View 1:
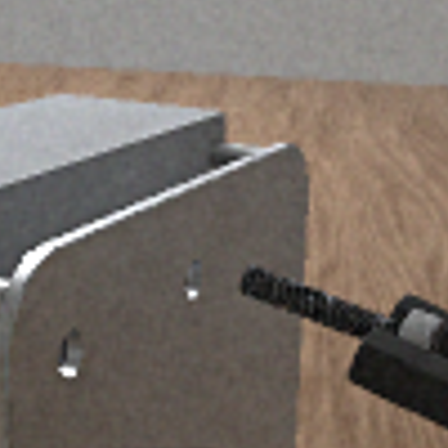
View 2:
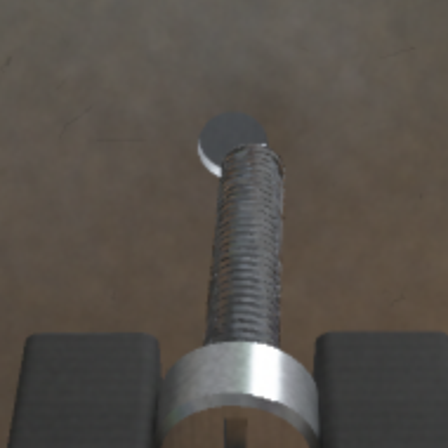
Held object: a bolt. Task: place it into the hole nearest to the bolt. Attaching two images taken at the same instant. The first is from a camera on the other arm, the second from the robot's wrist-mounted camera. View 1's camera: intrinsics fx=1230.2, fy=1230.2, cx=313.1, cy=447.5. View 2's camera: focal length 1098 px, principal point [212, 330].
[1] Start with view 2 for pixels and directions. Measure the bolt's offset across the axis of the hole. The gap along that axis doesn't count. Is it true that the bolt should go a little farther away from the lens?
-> Yes

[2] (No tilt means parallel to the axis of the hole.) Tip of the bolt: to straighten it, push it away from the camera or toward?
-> Away

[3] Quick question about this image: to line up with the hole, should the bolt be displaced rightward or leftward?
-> It should be displaced leftward.

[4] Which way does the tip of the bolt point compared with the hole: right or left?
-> Right
